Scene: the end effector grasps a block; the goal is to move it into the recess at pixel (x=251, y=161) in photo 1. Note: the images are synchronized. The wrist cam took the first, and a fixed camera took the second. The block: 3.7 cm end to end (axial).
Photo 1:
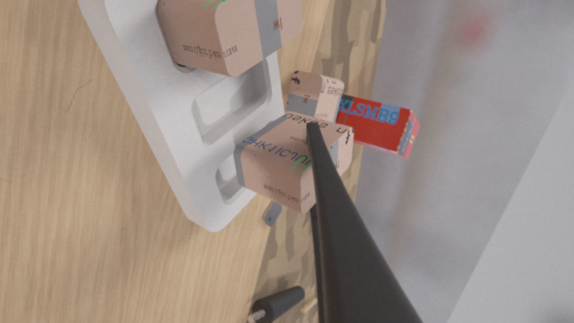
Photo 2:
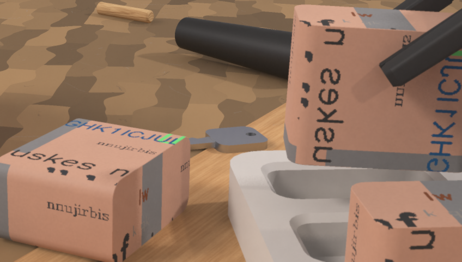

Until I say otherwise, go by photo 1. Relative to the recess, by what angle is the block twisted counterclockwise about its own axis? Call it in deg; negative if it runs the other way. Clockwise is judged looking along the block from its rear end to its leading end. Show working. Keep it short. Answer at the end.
Across its leading end, its midline runs from [265, 126] to [269, 165]
Matched to the recess, that would run from [263, 127] to [271, 163]
So it's rolled about 8° clockwise
Final answer: -8
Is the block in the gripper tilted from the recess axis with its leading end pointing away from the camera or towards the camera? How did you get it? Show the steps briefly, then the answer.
If it were straight, the block would be seen about 57° from end-on
It's seen about 55° from end-on
Its rear end leans 57 - 55 = 2° towards the camera, so its leading end points away from the camera
Final answer: Away
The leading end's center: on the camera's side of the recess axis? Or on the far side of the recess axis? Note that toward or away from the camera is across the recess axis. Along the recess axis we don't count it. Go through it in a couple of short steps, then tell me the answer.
Photo 1: leading end at [267, 146], recess at [251, 161]
Photo 2: leading end at [373, 152], recess at [356, 178]
Let g be the gap along the axis, d the offset away from photo 1's camera, and s the offset downward in photo 1
s ≈ -10.8 mm
In photo 1 it looks 4.5 mm out along the axis: 0.82 g + 0.57 d + 0.02 s = 4.5
In photo 2 it looks 3.8 mm across the axis (right is positive): -0.85 d + 0.53 s = 3.8
Solving: g = 13.5 mm, d = -11.2 mm
Final answer: Camera's side
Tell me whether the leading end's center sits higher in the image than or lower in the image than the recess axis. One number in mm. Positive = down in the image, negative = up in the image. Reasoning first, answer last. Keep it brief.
Leading end at [267, 146], recess at [251, 161]
Gap along the axis ≈ 13.5 mm
Pushed straight in, it lands at [247, 139]
Its miss has a component of 19.2 px up in the image
Scale that way ≈ 1.78 px/mm
Offset = 19.2 / 1.78 = 10.8 mm
Final answer: -10.8
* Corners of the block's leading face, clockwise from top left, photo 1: [231, 147], [292, 108], [294, 145], [238, 189]
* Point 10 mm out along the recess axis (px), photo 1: [265, 167]
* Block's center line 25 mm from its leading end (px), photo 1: [307, 160]
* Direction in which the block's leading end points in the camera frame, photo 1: [-0.81, -0.30, 0.51]
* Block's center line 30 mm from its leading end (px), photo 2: [385, 45]
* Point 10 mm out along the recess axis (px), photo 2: [359, 145]
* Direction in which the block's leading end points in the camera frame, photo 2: [-0.06, 0.94, 0.33]
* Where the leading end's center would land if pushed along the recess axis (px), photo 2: [368, 198]
